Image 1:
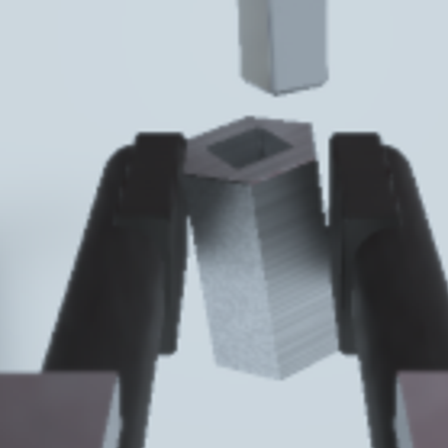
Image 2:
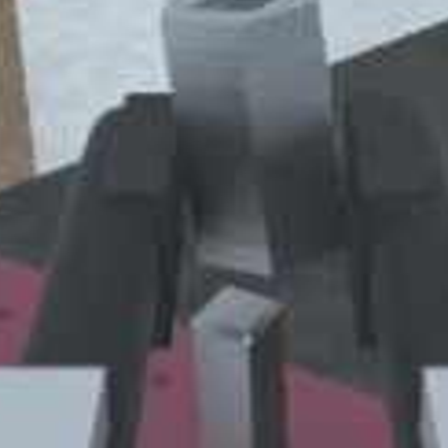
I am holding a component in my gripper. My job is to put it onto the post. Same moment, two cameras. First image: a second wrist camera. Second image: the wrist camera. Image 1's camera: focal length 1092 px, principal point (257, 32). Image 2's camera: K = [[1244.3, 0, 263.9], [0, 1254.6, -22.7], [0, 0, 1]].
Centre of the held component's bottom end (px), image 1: (248, 147)
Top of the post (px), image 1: (284, 85)
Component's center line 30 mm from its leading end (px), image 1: (274, 318)
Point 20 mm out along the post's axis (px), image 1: (288, 215)
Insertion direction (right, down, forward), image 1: [-0.04, -0.97, -0.25]
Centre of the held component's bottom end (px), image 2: (274, 235)
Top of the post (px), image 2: (236, 308)
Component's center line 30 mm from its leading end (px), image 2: (243, 21)
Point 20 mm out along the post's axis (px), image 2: (229, 178)
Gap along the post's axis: 9.9 mm
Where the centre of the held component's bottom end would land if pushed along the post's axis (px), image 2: (276, 297)
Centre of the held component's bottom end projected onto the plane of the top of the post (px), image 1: (246, 82)
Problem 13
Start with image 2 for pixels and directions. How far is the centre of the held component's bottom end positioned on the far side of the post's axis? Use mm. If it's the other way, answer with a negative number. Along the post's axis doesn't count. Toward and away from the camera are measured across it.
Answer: 1.8
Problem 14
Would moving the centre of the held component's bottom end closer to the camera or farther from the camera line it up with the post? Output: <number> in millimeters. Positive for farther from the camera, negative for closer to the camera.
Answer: -1.8
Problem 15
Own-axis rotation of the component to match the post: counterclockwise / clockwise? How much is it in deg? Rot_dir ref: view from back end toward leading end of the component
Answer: Counterclockwise, 1.5°
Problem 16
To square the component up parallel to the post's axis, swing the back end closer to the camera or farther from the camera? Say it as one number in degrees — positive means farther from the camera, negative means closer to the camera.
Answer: -6.4
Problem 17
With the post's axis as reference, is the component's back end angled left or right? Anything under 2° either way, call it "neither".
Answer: Left
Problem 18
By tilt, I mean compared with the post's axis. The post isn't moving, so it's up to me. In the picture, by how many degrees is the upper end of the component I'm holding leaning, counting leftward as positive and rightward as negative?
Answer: 5.2°
